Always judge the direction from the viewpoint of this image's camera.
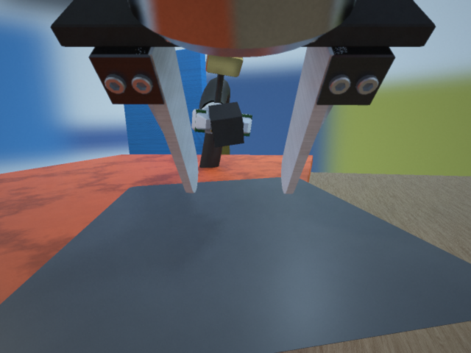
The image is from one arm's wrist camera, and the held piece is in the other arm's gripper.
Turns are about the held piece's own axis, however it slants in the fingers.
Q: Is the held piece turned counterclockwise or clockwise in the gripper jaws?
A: counterclockwise
